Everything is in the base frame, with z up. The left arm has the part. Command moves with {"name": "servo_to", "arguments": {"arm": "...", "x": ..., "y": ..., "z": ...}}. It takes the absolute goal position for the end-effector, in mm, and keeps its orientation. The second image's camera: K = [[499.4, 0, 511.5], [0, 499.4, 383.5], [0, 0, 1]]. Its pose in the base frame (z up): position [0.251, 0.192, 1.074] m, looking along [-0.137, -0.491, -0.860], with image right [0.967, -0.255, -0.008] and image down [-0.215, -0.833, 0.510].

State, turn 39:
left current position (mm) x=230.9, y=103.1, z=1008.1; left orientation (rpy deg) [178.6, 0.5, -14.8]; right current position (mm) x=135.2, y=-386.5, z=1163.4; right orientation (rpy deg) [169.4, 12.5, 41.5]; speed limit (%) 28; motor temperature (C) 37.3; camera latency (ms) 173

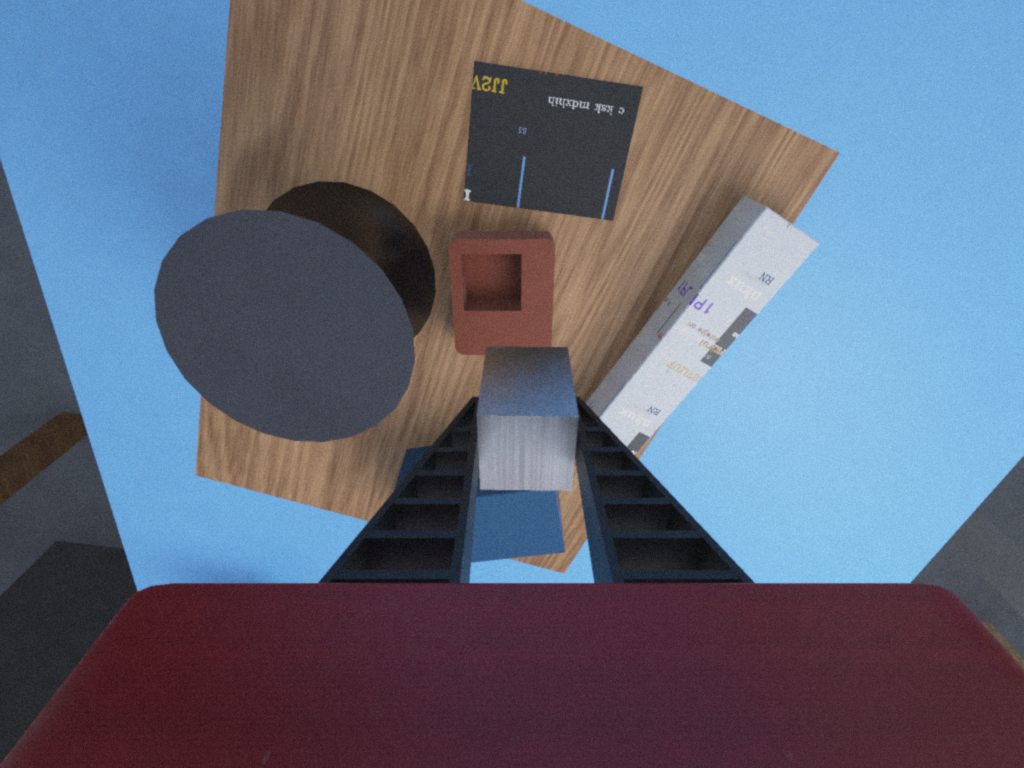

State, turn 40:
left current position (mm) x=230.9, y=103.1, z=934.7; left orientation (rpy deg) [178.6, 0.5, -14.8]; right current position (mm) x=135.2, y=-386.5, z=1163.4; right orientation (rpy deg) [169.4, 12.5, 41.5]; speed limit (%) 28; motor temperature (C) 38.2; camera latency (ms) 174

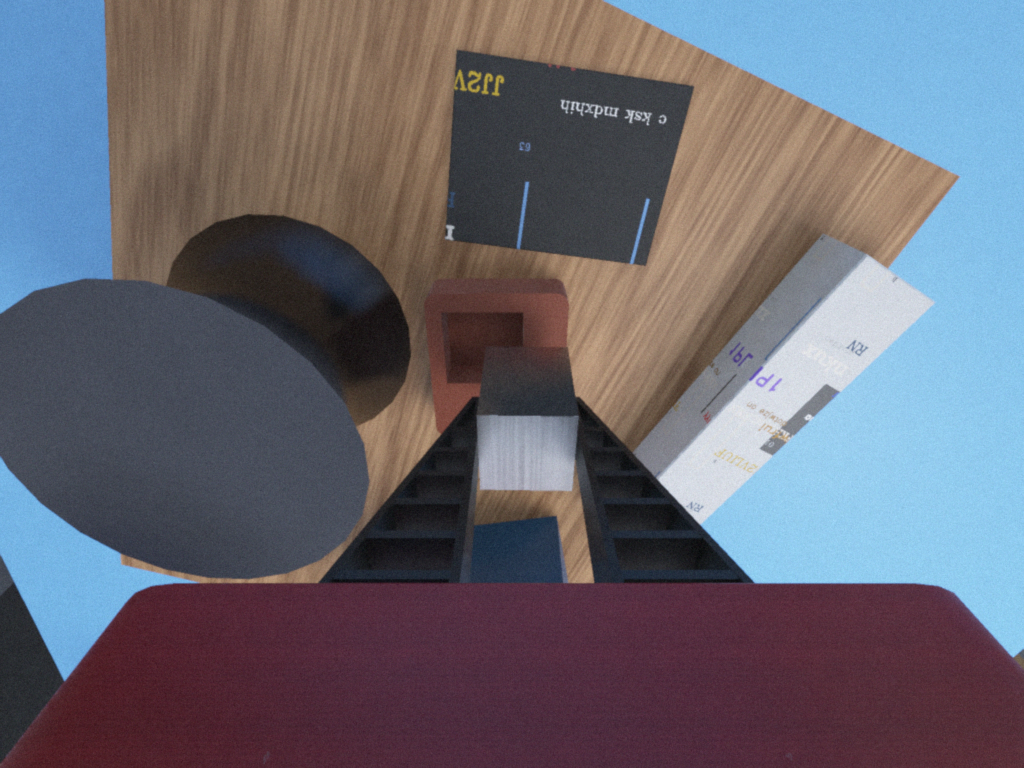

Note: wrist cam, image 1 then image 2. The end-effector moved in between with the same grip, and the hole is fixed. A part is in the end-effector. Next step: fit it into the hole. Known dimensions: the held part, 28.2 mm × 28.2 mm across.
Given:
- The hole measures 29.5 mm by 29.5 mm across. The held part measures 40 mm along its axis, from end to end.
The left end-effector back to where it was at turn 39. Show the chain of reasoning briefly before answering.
Now at x=230.9, y=103.1, z=934.7
Move by x=0.0, y=0.0, z=73.4
x: 230.9 + 0.0 = 230.9
y: 103.1 + 0.0 = 103.1
z: 934.7 + 73.4 = 1008.1
So: {"name": "servo_to", "arguments": {"arm": "left", "x": 230.9, "y": 103.1, "z": 1008.1}}

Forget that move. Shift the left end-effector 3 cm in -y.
{"name": "servo_to", "arguments": {"arm": "left", "x": 230.9, "y": 73.1, "z": 934.7}}
